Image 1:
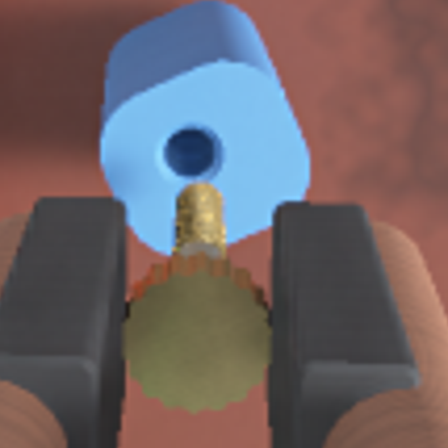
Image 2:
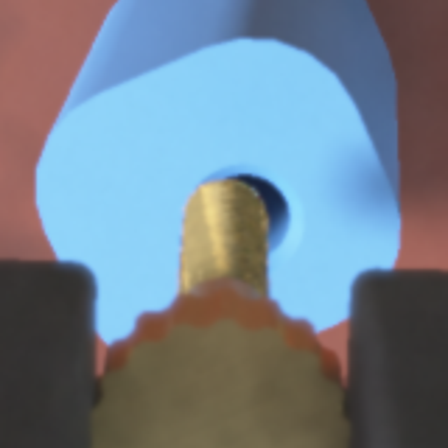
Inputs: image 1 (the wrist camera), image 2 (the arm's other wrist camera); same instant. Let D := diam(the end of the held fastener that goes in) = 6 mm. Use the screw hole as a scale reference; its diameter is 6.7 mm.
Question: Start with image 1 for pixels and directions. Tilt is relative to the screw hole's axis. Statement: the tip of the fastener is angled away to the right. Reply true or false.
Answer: true

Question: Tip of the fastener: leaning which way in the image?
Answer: Right

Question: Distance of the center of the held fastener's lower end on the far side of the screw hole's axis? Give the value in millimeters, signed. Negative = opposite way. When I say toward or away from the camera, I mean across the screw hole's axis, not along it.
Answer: 3.3

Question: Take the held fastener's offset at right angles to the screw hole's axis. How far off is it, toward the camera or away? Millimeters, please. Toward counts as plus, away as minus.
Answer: -3.3 mm
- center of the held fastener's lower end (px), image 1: [200, 203]
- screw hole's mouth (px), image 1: [189, 155]
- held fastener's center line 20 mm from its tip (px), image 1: [198, 263]
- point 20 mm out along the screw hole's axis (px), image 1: [196, 206]
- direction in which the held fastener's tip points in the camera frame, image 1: [0.02, -0.28, 0.96]
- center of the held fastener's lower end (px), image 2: [224, 218]
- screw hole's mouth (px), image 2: [244, 221]
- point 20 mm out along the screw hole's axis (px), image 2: [228, 313]
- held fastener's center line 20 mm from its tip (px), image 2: [222, 316]
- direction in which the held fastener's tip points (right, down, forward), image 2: [0.02, -0.28, 0.96]
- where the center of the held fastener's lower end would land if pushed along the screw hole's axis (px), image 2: [232, 179]
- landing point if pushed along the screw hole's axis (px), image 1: [196, 179]

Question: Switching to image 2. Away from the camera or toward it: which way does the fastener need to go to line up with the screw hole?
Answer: away

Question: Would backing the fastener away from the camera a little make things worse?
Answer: No
